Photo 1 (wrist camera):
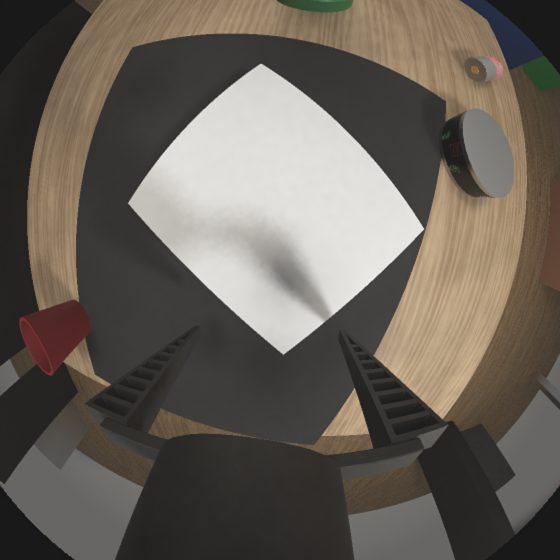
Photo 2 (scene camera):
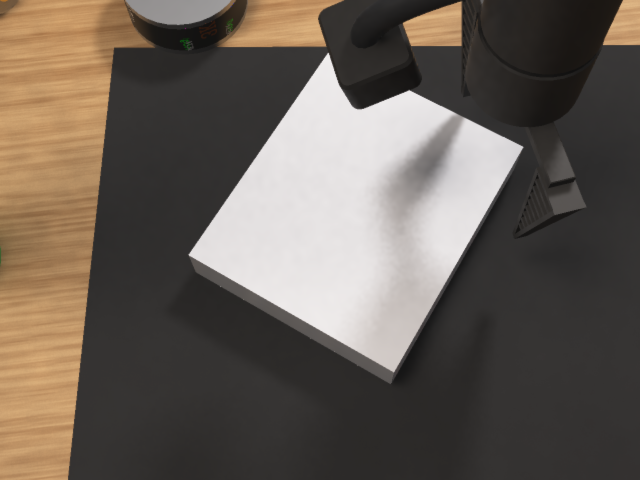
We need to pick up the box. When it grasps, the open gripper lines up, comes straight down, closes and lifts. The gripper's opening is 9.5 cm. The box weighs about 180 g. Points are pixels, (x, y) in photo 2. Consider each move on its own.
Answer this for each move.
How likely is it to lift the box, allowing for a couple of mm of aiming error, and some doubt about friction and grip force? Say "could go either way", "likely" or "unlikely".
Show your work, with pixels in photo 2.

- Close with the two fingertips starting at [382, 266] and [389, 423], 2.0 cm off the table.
Way in: a finger hits the box at [389, 254].
Answer: unlikely

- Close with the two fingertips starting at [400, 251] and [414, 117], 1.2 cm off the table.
Way in: a finger hits the box at [422, 98].
Answer: unlikely
